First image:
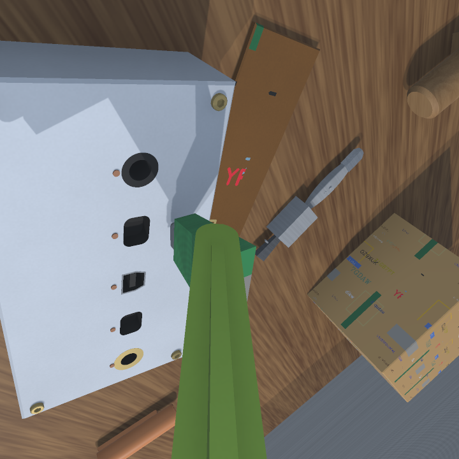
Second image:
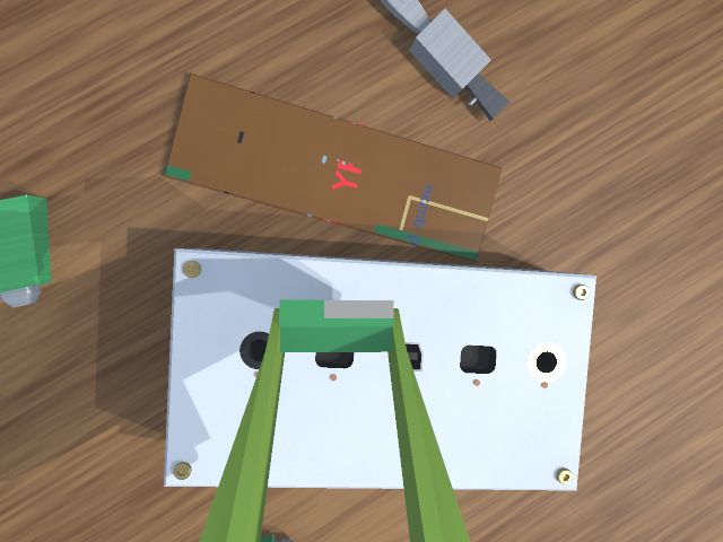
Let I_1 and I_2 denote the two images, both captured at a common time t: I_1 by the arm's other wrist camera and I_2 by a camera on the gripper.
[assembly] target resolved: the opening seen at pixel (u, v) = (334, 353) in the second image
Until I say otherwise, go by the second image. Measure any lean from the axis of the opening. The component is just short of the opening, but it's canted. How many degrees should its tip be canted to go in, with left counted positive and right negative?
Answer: +4°
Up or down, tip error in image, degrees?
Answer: Down 3°
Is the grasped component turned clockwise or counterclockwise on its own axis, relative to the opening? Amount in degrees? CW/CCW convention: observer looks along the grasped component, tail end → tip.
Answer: Counterclockwise, 3 degrees
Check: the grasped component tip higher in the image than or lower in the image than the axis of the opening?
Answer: Higher
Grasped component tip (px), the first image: [175, 228]
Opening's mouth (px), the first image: [136, 231]
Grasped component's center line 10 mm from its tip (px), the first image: [191, 244]
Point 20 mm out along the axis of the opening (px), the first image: [162, 270]
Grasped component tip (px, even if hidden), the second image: [336, 313]
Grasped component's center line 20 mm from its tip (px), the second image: [336, 320]
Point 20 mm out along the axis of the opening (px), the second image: [339, 370]
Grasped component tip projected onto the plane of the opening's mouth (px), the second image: [336, 312]
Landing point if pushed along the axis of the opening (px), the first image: [171, 223]
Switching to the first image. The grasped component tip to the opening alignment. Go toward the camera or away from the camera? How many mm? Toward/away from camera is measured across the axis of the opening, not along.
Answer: Toward, 6.1 mm
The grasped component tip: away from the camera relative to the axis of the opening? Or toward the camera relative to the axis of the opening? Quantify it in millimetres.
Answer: Away, 6.1 mm
